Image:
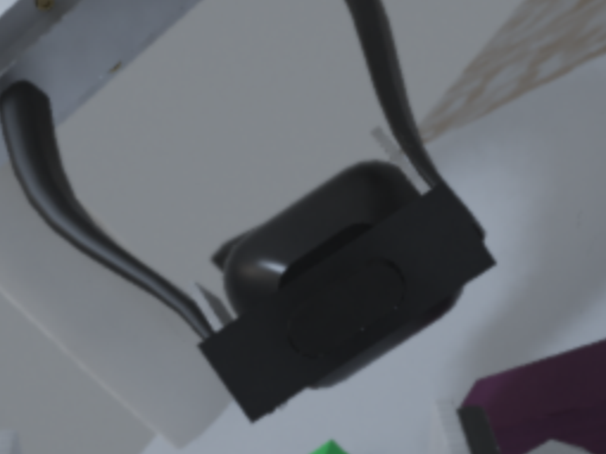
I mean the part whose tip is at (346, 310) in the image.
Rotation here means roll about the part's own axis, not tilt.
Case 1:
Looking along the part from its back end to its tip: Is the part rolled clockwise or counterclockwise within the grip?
Counterclockwise

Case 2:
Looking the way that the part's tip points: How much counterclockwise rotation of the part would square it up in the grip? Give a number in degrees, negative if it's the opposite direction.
-6.1
